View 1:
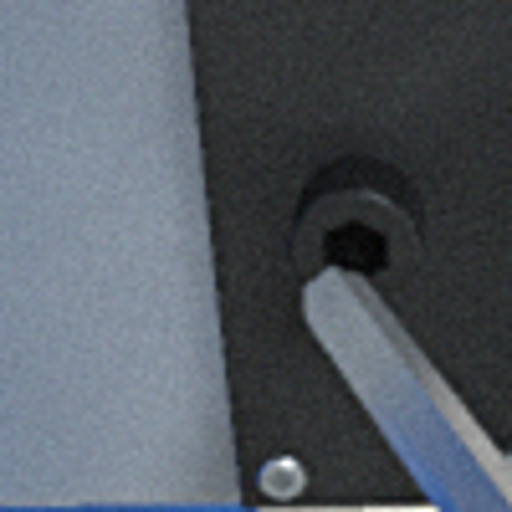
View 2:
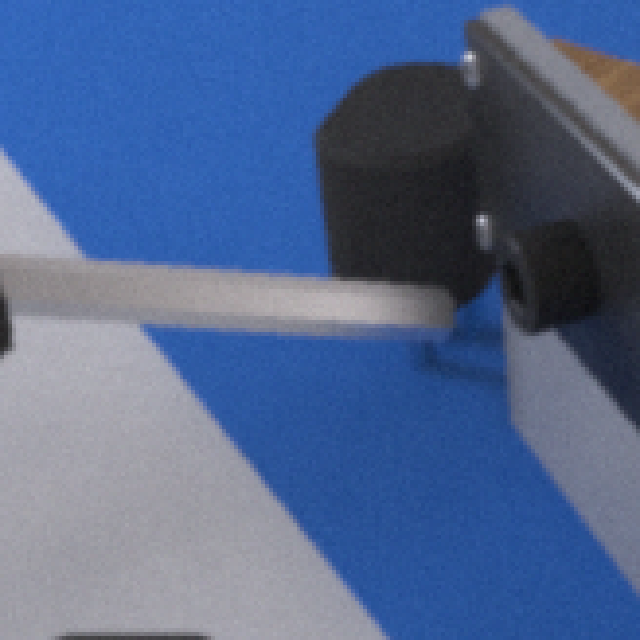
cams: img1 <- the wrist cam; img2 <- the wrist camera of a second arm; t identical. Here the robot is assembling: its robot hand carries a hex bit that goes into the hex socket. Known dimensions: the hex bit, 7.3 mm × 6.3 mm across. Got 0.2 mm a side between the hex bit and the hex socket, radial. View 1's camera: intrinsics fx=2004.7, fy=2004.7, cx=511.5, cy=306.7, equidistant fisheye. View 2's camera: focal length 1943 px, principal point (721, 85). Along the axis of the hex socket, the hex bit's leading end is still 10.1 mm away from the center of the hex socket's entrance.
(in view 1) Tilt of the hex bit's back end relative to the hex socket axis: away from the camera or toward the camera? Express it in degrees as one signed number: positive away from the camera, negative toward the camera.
-5
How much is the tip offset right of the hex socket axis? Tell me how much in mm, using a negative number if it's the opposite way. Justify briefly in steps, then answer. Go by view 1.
Tip at (333, 296), hex socket at (354, 253)
Gap along the axis ≈ 10.1 mm
Pushed straight in, it lands at (341, 253)
Its miss has a component of 13.4 px left
Scale that way ≈ 9.36 px/mm
Offset = 13.4 / 9.36 = 1.4 mm
Answer: -1.4
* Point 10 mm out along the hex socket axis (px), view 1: (347, 296)
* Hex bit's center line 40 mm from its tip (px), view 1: (473, 488)
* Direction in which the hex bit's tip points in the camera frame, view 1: [-0.37, -0.41, 0.83]
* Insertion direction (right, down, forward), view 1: [0.00, -0.46, 0.89]
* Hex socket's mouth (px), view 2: (514, 286)
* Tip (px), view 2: (445, 315)
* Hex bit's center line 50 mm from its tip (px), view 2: (72, 289)
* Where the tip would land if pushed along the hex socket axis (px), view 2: (514, 295)
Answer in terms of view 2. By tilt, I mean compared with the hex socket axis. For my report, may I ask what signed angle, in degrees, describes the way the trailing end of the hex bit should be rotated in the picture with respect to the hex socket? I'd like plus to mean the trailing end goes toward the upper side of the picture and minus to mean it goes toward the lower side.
-18°
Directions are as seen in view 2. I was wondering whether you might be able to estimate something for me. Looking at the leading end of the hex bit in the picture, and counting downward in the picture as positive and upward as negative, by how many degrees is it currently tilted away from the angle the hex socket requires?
+18°
